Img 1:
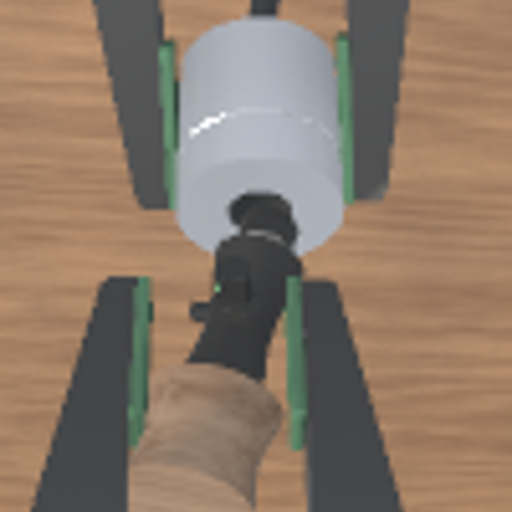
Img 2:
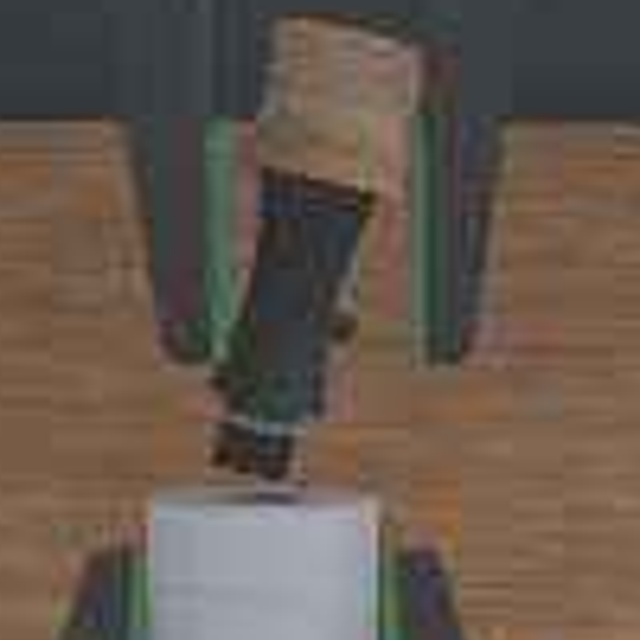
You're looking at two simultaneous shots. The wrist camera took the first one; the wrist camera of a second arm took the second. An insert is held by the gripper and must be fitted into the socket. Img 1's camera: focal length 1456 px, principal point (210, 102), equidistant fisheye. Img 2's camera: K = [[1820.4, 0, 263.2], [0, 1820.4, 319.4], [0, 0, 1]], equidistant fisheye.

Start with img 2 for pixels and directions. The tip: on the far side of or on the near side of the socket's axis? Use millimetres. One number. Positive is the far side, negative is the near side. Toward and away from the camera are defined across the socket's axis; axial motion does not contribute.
-0.7
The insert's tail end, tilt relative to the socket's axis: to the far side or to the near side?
near side
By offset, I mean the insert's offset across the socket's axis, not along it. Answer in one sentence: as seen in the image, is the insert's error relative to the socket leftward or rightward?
Its error is leftward.
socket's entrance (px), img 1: (260, 212)
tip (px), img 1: (271, 224)
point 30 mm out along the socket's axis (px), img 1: (261, 423)
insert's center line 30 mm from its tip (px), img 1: (207, 429)
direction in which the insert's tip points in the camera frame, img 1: [0.26, -0.70, 0.67]
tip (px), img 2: (248, 470)
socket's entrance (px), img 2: (263, 498)
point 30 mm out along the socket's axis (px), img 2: (263, 165)
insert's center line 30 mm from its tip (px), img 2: (329, 145)
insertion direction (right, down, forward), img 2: [0.00, 1.00, 0.00]
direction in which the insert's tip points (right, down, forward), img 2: [-0.24, 0.97, 0.04]
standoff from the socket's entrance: 2.6 mm
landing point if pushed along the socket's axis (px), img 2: (248, 498)
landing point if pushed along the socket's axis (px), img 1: (270, 208)
